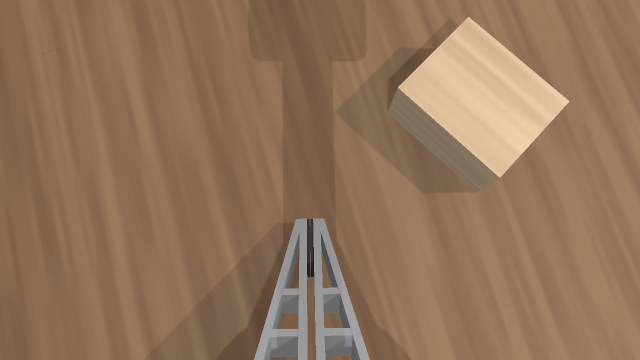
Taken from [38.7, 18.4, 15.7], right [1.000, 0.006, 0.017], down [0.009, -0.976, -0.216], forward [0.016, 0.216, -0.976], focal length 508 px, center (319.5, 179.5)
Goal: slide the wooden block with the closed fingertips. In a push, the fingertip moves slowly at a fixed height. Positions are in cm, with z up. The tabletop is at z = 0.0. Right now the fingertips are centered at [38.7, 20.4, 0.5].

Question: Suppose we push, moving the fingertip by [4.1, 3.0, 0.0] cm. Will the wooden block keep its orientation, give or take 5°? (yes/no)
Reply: yes

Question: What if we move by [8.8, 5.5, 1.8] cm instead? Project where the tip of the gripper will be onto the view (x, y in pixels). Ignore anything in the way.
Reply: [614, 33]

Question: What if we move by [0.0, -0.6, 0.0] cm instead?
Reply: [309, 244]
